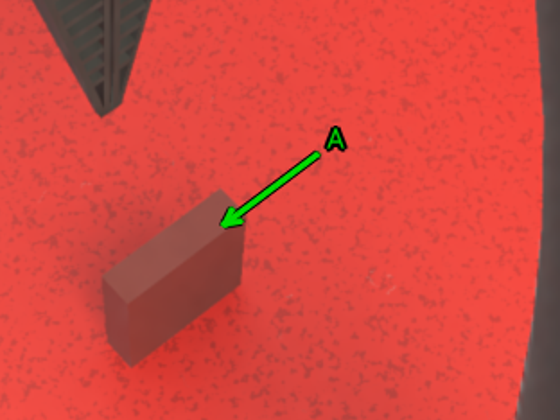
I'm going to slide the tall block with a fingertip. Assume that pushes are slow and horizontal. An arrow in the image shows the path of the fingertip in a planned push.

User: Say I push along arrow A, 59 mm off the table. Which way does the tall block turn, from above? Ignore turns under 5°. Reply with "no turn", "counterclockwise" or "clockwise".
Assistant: no turn
